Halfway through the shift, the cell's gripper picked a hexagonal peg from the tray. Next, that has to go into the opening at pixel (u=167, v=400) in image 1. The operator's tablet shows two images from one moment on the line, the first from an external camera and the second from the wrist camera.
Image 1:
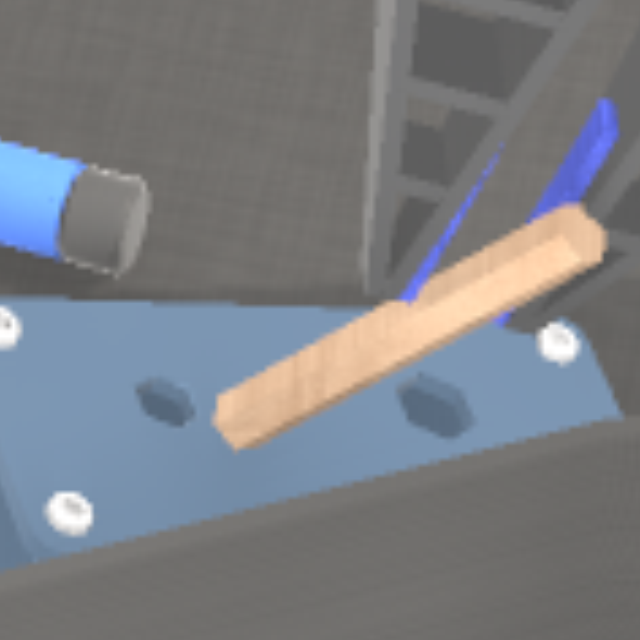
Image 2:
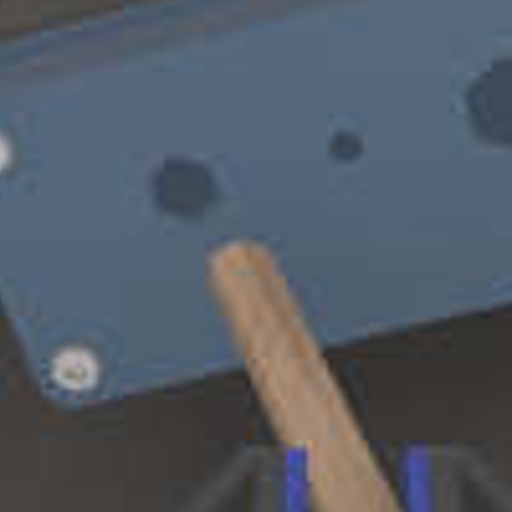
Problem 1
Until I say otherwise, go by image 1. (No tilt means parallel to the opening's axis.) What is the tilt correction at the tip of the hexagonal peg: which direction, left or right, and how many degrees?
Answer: Right, 23.8°

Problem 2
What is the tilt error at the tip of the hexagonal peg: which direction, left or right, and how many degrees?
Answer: Left, 23.8°

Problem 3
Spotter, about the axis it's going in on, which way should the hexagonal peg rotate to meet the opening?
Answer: Counterclockwise

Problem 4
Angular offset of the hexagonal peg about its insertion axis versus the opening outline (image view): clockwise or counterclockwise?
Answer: clockwise

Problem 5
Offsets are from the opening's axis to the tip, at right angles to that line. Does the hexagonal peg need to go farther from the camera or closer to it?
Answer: Farther from the camera, by 3.7 mm.

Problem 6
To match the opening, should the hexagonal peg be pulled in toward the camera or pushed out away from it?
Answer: Pushed out

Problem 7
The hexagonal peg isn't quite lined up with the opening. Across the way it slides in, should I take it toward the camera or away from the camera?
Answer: away

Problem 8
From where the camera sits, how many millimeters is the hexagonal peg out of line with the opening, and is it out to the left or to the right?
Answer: 8.6 mm, to the right

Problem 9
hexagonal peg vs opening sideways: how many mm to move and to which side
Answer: 8.6 mm, left

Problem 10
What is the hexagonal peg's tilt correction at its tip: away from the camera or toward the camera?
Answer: The tip needs 4.8° toward the camera.

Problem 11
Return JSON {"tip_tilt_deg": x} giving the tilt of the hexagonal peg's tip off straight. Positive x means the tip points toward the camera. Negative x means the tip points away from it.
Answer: {"tip_tilt_deg": -4.8}

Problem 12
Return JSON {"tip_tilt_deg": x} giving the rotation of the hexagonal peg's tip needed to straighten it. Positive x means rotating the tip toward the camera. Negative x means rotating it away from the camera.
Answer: {"tip_tilt_deg": 4.8}
